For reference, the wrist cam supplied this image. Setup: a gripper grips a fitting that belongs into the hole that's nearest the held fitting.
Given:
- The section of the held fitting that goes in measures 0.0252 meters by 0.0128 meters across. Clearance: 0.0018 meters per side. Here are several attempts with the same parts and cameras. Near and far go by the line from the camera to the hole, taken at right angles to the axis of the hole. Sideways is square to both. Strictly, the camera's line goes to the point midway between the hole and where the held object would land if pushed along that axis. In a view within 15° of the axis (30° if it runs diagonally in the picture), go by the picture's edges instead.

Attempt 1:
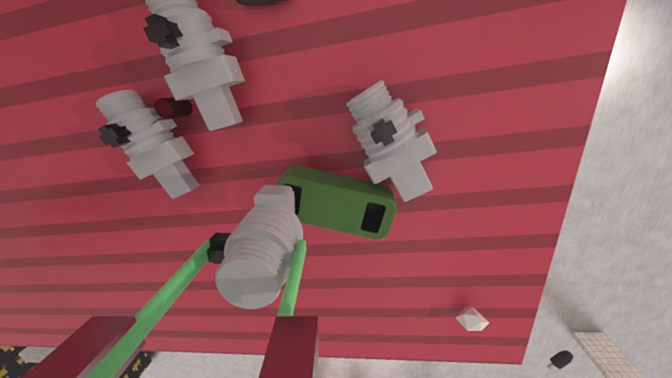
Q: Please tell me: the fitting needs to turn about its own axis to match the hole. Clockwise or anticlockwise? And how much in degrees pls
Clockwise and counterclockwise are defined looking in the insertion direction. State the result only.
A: Clockwise, 9°
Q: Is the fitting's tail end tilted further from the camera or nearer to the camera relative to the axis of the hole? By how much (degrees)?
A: Nearer, 7°
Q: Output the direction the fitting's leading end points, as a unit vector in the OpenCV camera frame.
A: [0.00, -0.37, 0.93]

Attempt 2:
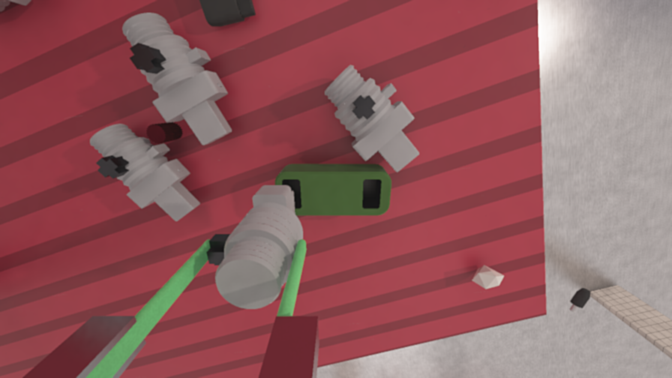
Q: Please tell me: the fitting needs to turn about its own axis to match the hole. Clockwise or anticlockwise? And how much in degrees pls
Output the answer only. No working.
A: 0°
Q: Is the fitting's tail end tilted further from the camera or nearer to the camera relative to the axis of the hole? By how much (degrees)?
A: 0°
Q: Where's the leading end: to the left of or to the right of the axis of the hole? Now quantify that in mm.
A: 0.0 mm
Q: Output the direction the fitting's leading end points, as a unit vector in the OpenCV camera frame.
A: [0.00, -0.37, 0.93]

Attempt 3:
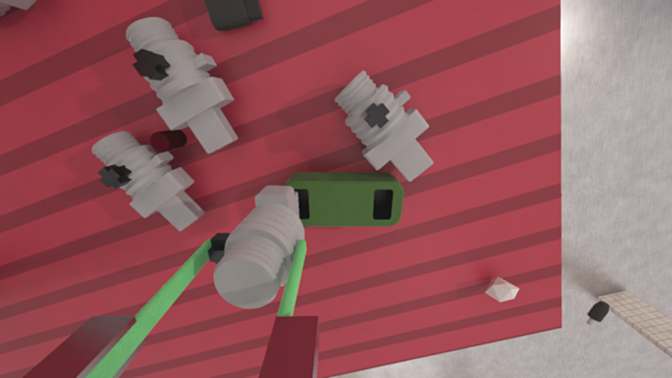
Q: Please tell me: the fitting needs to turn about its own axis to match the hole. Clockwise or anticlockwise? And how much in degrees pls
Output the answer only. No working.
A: 0°
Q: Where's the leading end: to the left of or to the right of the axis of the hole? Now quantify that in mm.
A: Left, 6.2 mm
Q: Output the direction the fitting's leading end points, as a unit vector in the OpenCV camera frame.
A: [0.05, -0.36, 0.93]

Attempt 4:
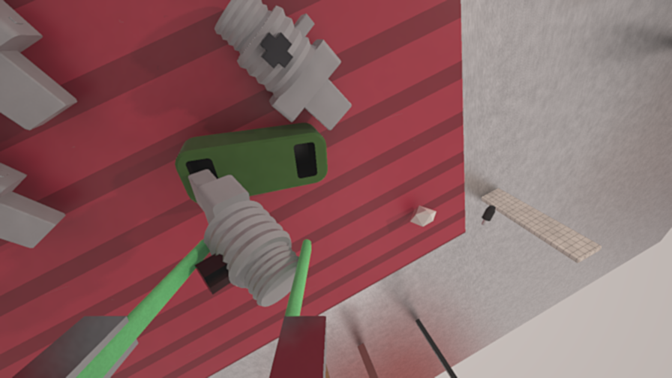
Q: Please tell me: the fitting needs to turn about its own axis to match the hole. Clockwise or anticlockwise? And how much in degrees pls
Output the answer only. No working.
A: Anticlockwise, 4°
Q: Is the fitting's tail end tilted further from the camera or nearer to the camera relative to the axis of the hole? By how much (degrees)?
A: Further, 3°
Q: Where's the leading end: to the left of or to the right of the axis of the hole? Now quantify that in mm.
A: Left, 0.8 mm
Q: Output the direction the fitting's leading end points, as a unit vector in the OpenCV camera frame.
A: [-0.70, -0.59, 0.41]

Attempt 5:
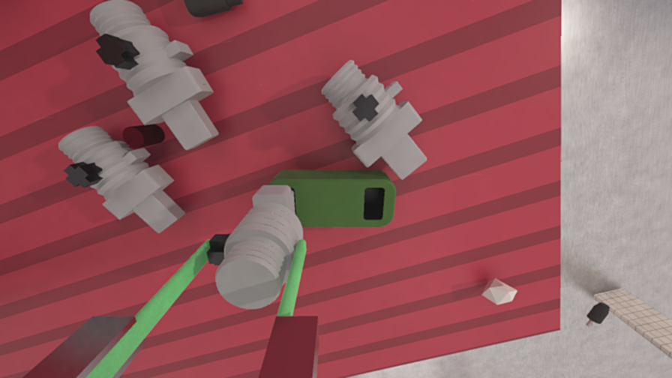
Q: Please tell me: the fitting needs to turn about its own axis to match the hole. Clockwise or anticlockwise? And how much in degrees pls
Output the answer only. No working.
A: 0°
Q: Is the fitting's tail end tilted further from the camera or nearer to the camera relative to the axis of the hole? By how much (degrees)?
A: 0°
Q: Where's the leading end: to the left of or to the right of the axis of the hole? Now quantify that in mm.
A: Right, 1.0 mm
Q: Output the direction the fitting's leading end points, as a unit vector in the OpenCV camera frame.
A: [0.00, -0.37, 0.93]

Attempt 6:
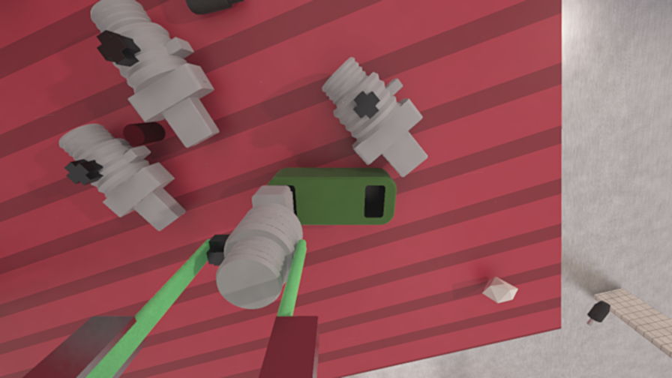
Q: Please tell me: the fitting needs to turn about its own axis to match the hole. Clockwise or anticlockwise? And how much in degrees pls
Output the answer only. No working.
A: 0°
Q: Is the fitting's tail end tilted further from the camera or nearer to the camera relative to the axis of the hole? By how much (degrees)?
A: Nearer, 1°
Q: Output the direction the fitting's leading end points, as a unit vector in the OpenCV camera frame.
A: [-0.02, -0.37, 0.93]
